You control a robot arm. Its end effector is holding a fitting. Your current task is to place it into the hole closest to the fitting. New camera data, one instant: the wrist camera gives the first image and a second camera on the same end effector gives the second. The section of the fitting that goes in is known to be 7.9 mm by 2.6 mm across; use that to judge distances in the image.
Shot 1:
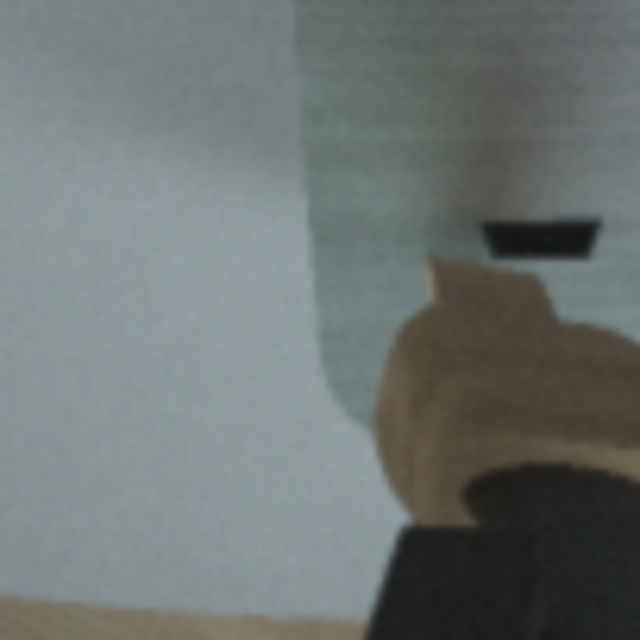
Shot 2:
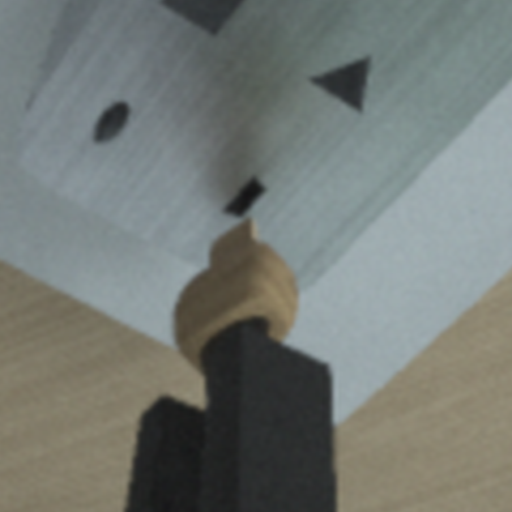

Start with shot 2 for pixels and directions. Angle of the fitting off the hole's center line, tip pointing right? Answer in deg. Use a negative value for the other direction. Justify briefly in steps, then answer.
Tip at (236,234)
20 mm back along its center line: (235,306)
If it were straight, that would be at (230,324)
The difference has a component of 3.6 px right
At about 7.24 px/mm, that's 3.6 / 7.24 = 0.5 mm
Its rear end leans asin(0.5 / 20) = 1° that way, so its tip points left
Final answer: -1
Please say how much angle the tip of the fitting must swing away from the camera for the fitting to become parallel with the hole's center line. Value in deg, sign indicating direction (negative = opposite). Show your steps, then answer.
Tip at (236,234)
20 mm back along its center line: (235,306)
If it were straight, that would be at (230,324)
The difference has a component of 16.9 px towards the camera
At about 5.28 px/mm, that's 16.9 / 5.28 = 3.2 mm
Its rear end leans asin(3.2 / 20) = 9° that way, so its tip points away from the camera
Final answer: -9
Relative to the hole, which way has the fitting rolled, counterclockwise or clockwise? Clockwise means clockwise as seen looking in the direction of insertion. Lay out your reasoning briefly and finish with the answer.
Across its tip, its midline runs from (216,247) to (255,220)
Matched to the hole, that would run from (222,252) to (250,215)
So it's rolled about 18° clockwise
Final answer: clockwise
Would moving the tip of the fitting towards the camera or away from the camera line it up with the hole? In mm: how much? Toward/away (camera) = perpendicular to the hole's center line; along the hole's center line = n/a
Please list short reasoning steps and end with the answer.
Shot 2: tip at (236,234), hole at (245,199)
Shot 1: tip at (478,279), hole at (541,240)
Let g be the gap along the axis, d the offset away from shot 2's camera, and s the offset to the right in shot 2
s ≈ -1.2 mm
In shot 2 it looks 5.4 mm out along the axis: 0.6 g + 0.8 d = 5.4
In shot 1 it looks -4.5 mm across the axis (right is positive): -0.88 d + 0.47 s = -4.5
Solving: g = 3.0 mm, d = 4.5 mm
Final answer: towards, 4.5 mm
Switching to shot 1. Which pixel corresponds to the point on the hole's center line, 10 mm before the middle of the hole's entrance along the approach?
(548,313)
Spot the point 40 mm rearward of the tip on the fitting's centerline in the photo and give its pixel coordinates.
(620,633)
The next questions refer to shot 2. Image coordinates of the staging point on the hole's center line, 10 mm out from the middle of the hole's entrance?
(243,240)
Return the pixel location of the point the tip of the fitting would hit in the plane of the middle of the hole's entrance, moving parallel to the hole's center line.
(236,221)
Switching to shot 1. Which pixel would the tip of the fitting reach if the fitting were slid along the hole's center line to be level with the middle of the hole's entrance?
(477,258)
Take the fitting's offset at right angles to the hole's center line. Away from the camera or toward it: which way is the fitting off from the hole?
away
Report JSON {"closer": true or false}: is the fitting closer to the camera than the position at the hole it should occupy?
{"closer": false}
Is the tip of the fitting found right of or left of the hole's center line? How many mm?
left, 4.4 mm
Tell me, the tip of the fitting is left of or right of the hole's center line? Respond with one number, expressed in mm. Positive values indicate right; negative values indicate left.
-4.4
